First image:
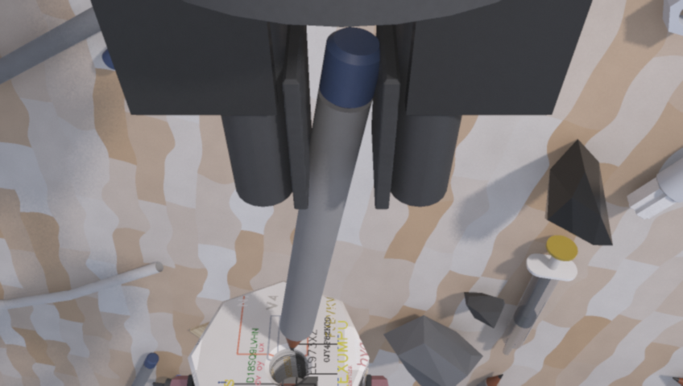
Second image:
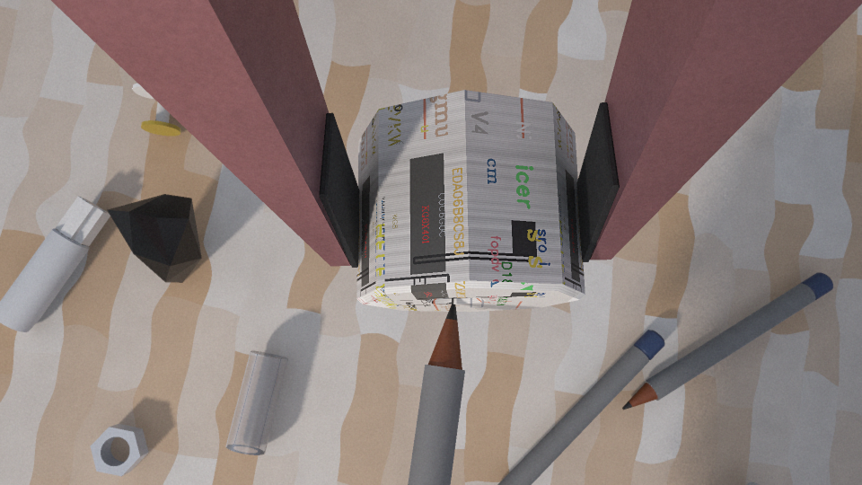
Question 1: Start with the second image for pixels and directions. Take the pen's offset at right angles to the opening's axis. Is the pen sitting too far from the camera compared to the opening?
Yes
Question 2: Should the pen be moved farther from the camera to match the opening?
No
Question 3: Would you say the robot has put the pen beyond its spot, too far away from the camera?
Yes
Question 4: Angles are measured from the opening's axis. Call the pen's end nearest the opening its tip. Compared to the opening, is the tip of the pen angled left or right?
Right.
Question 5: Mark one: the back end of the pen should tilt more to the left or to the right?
right
